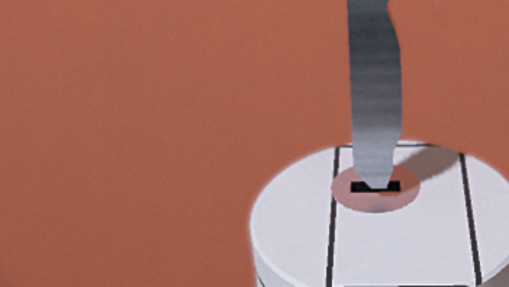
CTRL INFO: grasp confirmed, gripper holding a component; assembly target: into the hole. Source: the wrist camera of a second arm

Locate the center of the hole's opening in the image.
[375, 186]

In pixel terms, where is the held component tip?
[378, 183]

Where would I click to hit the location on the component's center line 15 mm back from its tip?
[376, 87]

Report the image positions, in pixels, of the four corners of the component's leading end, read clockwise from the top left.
[371, 178], [386, 178], [386, 188], [371, 188]

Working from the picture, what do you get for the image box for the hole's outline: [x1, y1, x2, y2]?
[350, 180, 400, 193]

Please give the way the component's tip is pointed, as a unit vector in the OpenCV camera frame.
[0.03, 0.82, 0.57]

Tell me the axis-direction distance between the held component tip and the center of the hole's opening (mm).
2.5

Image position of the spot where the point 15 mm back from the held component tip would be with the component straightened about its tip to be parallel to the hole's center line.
[376, 88]

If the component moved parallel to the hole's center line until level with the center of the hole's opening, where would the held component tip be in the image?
[379, 197]

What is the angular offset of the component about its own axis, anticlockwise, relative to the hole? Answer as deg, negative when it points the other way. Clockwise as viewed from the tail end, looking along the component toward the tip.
0.1

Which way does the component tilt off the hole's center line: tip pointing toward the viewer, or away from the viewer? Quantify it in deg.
1.1 degrees toward

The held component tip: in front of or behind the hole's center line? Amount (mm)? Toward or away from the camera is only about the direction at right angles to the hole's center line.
2.7 mm in front

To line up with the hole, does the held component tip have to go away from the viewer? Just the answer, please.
Yes
